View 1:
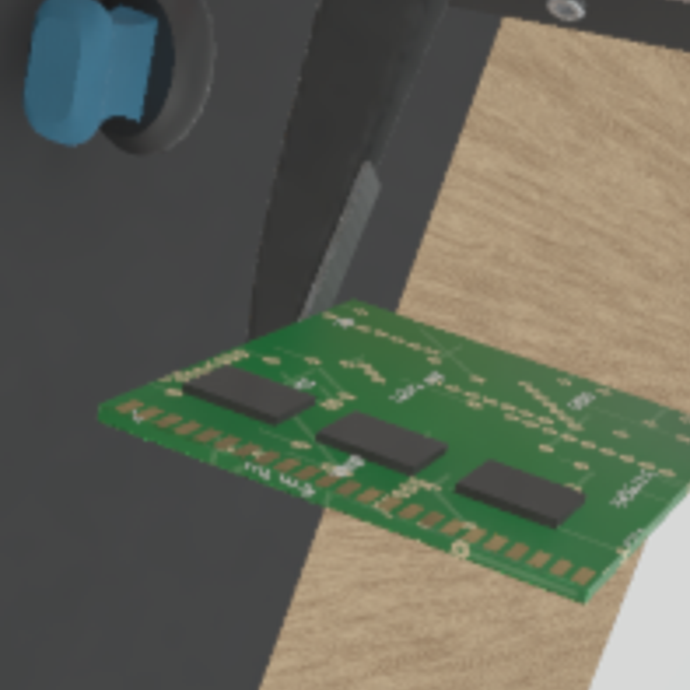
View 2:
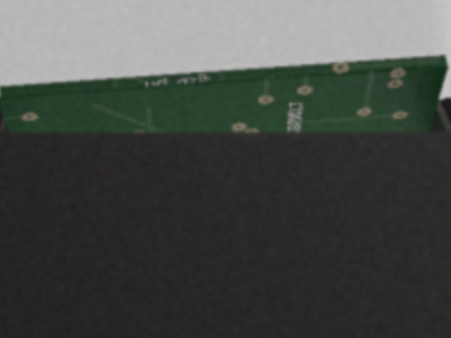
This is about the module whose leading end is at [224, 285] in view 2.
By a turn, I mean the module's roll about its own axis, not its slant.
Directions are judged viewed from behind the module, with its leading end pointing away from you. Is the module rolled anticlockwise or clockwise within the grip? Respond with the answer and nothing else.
Anticlockwise
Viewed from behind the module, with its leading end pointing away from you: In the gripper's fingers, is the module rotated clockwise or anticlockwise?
Anticlockwise
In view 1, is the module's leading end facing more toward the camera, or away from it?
Toward
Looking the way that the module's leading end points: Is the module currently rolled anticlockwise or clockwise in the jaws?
Anticlockwise
